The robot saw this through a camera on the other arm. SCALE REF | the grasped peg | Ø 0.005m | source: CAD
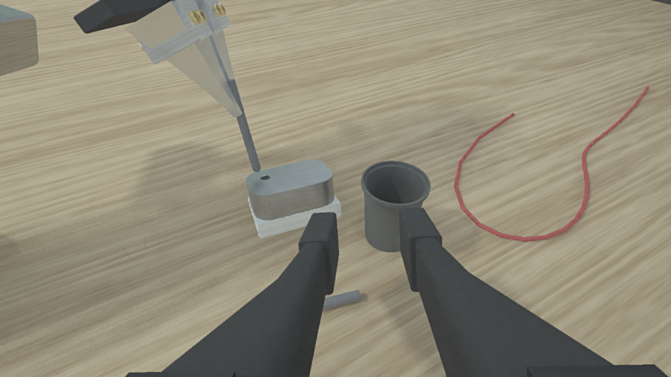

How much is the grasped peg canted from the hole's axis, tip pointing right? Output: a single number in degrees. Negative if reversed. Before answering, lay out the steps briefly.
Tip at (257, 171)
50 mm back along its center line: (232, 87)
If it were straight, that would be at (241, 86)
The difference has a component of 9.1 px left
At about 1.96 px/mm, that's 9.1 / 1.96 = 4.6 mm
Its rear end leans asin(4.6 / 50) = 5° that way, so its tip points right
Final answer: 5

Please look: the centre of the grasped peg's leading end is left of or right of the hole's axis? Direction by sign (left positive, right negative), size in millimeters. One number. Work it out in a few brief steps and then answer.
Tip at (257, 171), hole at (265, 177)
Gap along the axis ≈ 4.0 mm
Pushed straight in, it lands at (258, 177)
Its miss has a component of 6.7 px left
Scale that way ≈ 1.72 px/mm
Offset = 6.7 / 1.72 = 3.9 mm
Final answer: 3.9

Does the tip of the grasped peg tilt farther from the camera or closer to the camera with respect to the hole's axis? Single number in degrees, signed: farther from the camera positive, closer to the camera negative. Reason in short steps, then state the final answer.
If it were straight, the grasped peg would be seen about 64° from end-on
It's seen about 66° from end-on
Its rear end leans 66 - 64 = 2° farther from the camera, so its tip points closer to the camera
Final answer: -2

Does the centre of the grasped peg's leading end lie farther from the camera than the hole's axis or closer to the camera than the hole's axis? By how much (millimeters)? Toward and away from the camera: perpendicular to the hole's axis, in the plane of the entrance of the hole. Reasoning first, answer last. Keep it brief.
Tip at (257, 171), hole at (265, 177)
Gap along the axis ≈ 4.0 mm
Pushed straight in, it lands at (258, 177)
Its miss has a component of 1.0 px farther from the camera
Scale that way ≈ 0.77 px/mm
Offset = 1.0 / 0.77 = 1.3 mm
Final answer: Farther, 1.3 mm

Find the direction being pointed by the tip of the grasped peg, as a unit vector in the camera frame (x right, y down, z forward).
[0.17, 0.86, 0.48]
